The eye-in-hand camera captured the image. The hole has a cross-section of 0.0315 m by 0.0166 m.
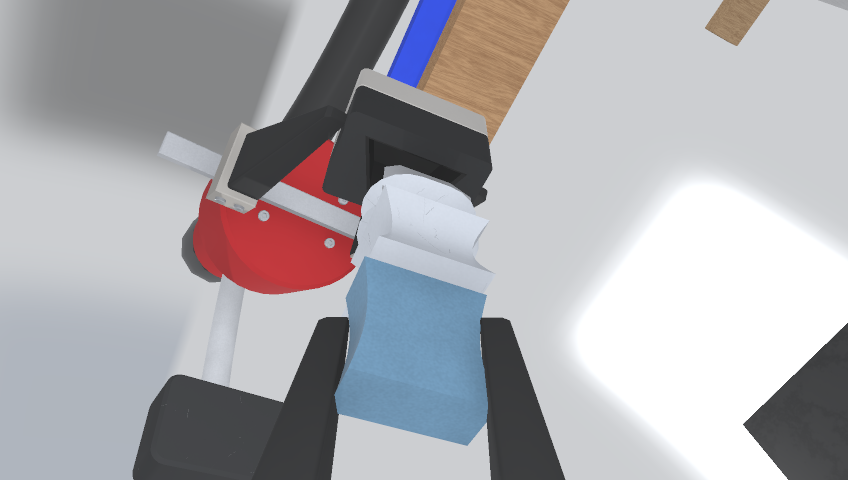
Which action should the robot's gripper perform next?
Shift the gripped fitting 5 mm to the left and 2 mm toward the viewer. Then slide it straight in.
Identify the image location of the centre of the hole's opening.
(406, 178)
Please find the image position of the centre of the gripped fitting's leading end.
(420, 184)
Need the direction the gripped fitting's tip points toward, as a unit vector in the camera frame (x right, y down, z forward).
[0.01, -0.62, 0.78]
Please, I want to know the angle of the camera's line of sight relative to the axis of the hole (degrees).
32.5
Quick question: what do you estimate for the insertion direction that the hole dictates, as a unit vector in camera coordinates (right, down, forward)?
[0.01, -0.62, 0.78]
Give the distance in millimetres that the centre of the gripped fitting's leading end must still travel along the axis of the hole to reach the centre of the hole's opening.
1 mm
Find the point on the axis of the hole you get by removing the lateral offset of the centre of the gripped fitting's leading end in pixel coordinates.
(406, 179)
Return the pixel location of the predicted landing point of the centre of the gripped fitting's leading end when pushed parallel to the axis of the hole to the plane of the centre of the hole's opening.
(420, 183)
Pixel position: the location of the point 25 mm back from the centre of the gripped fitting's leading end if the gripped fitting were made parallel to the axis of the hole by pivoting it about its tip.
(418, 232)
